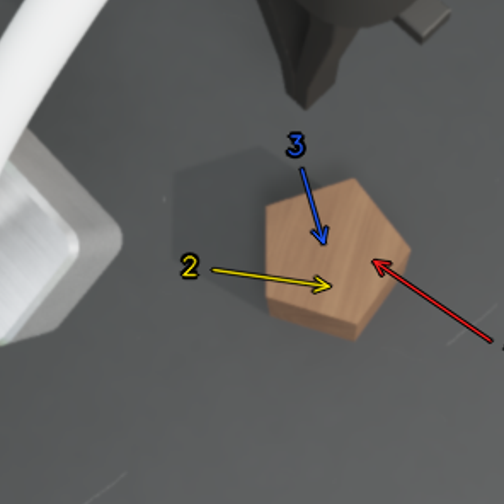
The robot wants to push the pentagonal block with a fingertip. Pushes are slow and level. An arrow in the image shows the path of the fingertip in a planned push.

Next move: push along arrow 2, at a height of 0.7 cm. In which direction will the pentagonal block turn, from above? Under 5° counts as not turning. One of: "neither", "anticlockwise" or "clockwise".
anticlockwise
